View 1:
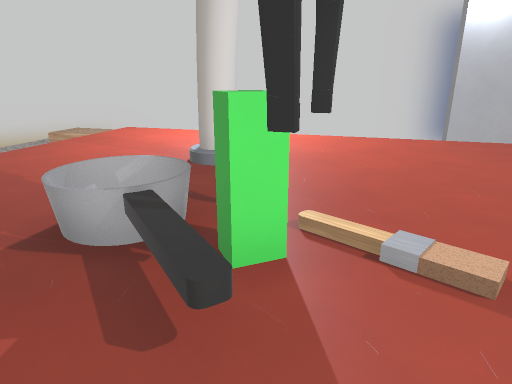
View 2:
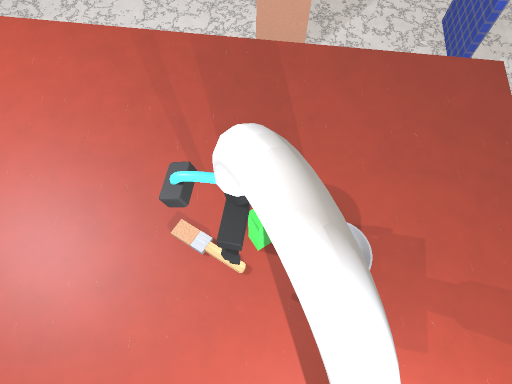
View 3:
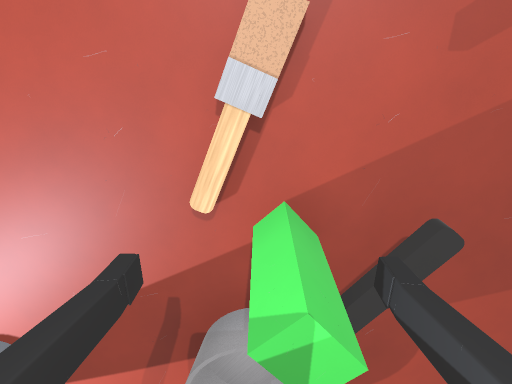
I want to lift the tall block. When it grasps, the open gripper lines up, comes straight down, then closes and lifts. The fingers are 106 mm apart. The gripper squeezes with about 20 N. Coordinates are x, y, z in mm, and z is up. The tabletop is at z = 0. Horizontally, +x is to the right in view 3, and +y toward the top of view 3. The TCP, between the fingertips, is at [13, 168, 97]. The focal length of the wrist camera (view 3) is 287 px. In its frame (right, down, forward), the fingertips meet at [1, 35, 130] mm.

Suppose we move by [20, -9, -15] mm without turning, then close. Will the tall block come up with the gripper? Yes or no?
No

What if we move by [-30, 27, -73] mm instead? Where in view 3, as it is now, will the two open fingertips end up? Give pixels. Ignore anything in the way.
[132, 167] and [293, 169]

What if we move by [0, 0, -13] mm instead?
[151, 252] and [365, 255]
